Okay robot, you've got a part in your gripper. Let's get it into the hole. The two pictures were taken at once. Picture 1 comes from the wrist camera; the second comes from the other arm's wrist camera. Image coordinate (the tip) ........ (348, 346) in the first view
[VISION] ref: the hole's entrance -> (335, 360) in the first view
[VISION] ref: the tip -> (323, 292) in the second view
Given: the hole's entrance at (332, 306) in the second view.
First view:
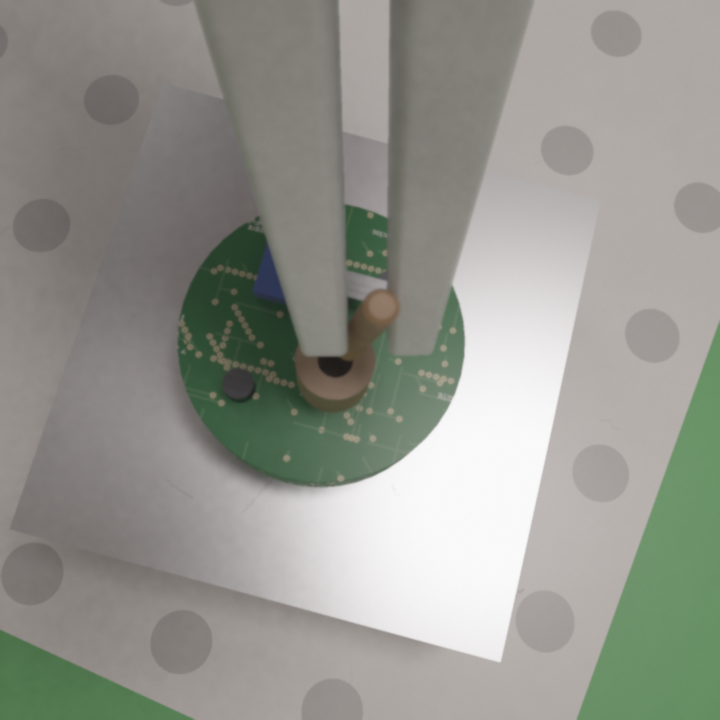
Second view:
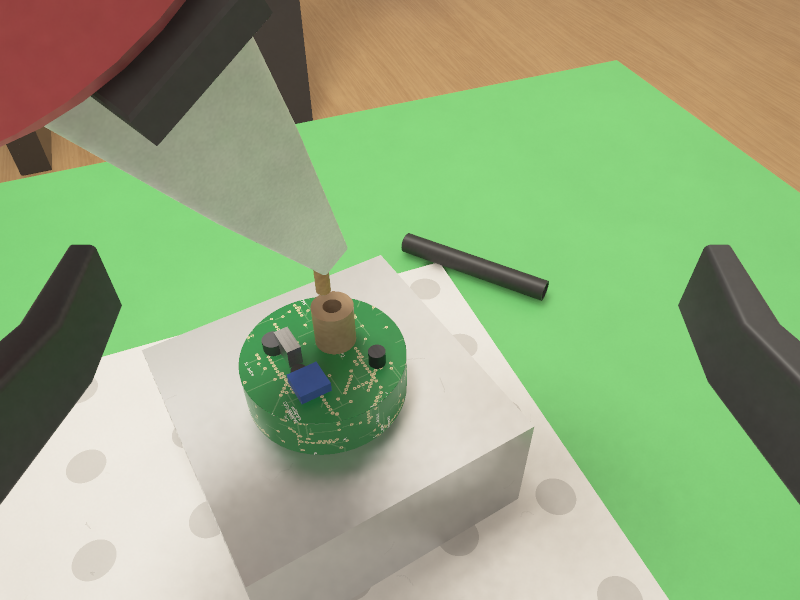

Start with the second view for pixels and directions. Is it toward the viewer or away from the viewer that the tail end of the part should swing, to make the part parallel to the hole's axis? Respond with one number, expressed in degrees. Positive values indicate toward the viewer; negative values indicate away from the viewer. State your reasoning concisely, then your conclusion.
If it were straight, the part would be seen about 46° from end-on
It's seen about 52° from end-on
Its tail end leans 52 - 46 = 6° away from the viewer, so its tip points toward the viewer
=> 6

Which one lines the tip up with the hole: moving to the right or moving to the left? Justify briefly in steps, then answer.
Tip at (323, 292), hole at (332, 306)
Gap along the axis ≈ 5.4 mm
Pushed straight in, it lands at (325, 304)
Its miss has a component of 6.7 px to the left
Scale that way ≈ 3.26 px/mm
Offset = 6.7 / 3.26 = 2.1 mm
=> Right

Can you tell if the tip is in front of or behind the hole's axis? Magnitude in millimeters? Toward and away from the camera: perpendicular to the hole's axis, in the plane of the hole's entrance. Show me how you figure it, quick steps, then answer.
Tip at (323, 292), hole at (332, 306)
Gap along the axis ≈ 5.4 mm
Pushed straight in, it lands at (325, 304)
Its miss has a component of 2.2 px away from the viewer
Scale that way ≈ 2.28 px/mm
Offset = 2.2 / 2.28 = 1.0 mm
=> 1.0 mm behind
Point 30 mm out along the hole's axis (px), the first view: (340, 314)
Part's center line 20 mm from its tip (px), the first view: (366, 324)
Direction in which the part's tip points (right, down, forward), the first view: [-0.14, 0.14, 0.98]
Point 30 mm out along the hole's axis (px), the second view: (323, 229)
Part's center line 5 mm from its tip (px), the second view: (322, 279)
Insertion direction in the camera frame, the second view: [0.01, 0.71, 0.70]
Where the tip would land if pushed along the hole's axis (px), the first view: (347, 353)

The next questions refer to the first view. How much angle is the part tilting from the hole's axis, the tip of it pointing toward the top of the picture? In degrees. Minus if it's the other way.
4
